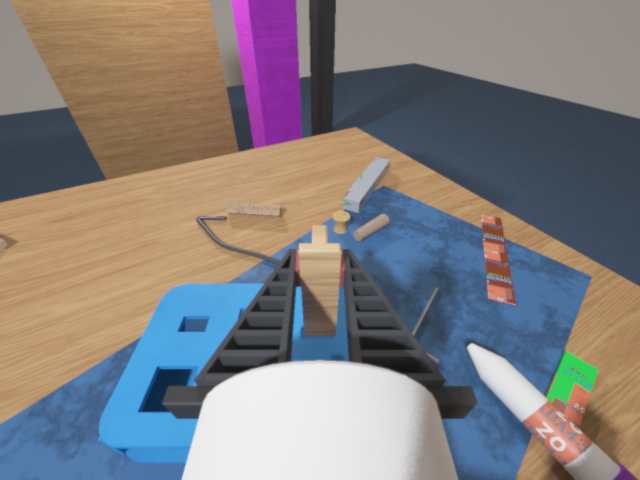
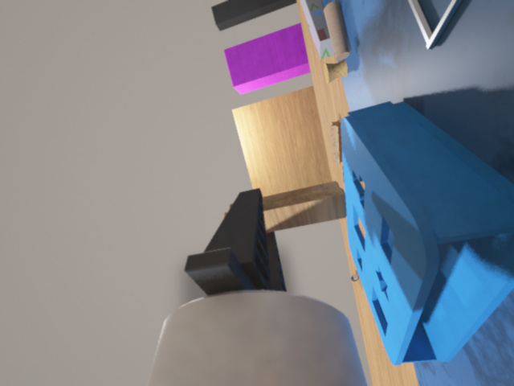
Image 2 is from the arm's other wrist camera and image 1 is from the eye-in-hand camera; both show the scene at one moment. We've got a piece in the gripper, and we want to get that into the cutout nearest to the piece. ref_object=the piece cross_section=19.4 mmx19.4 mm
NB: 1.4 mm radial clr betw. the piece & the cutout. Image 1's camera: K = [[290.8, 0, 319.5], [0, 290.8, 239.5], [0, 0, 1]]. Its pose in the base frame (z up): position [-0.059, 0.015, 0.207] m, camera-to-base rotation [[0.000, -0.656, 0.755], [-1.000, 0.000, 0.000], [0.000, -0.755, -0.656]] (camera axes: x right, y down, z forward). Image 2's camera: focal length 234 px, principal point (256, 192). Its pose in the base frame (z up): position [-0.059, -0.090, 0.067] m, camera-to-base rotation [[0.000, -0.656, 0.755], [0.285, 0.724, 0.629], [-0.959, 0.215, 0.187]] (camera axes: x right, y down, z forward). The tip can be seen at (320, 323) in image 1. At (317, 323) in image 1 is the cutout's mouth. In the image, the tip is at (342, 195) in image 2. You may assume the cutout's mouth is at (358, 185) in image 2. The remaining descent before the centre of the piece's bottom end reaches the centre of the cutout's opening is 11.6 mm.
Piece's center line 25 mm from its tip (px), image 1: (320, 298)
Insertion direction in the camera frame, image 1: [0.00, 0.75, 0.66]
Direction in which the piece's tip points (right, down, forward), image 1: [0.00, 0.75, 0.66]
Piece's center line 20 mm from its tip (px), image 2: (308, 202)
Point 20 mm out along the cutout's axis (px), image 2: (325, 192)
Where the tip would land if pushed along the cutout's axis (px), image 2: (362, 190)
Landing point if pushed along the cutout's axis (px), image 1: (320, 333)
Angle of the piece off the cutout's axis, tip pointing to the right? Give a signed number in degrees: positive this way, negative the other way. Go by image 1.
0
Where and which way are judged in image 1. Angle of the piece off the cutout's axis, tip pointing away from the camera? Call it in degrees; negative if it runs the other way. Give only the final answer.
0
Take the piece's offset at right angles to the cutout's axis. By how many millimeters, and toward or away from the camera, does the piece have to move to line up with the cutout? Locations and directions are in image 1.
7 mm away from the camera.
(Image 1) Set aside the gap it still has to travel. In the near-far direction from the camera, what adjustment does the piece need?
Move it farther from the camera.
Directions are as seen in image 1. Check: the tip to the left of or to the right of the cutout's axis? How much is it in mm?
2 mm right
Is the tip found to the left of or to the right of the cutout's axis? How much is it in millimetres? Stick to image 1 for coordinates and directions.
2 mm right
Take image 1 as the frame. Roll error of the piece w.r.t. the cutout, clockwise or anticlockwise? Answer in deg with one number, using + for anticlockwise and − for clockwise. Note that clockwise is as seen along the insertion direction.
0
